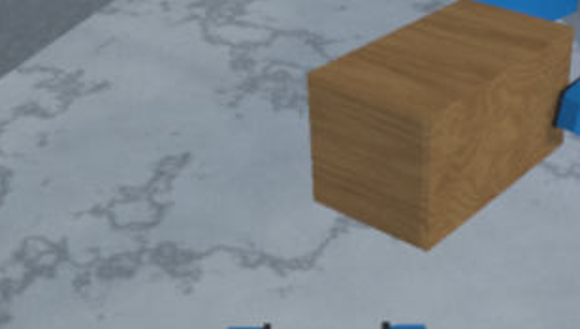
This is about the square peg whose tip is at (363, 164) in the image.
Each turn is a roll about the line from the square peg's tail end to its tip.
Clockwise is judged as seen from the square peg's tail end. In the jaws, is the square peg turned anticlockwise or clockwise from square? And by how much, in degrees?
clockwise, 6.8°
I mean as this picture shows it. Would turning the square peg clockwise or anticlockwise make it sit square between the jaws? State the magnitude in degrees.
clockwise, 6.8°
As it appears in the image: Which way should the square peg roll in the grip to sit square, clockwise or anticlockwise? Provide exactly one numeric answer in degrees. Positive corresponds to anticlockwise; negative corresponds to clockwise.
-6.8
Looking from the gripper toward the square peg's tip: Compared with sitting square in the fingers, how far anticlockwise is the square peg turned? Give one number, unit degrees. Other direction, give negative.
-6.8
